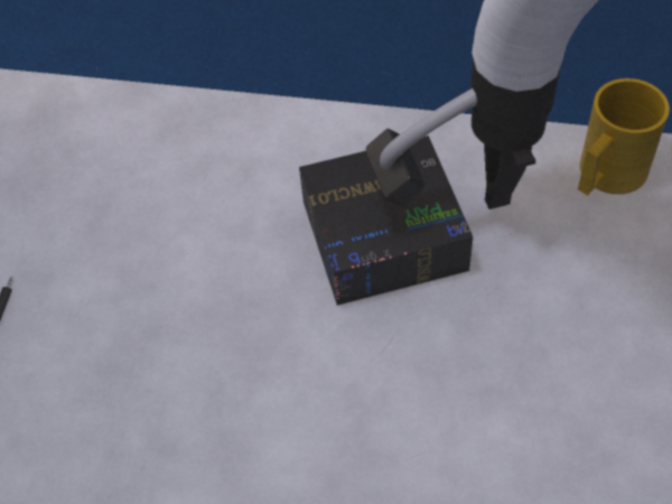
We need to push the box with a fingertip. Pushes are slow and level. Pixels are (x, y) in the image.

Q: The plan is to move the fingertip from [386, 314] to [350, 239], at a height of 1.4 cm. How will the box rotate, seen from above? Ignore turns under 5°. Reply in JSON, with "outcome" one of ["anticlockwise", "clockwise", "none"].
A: {"outcome": "clockwise"}
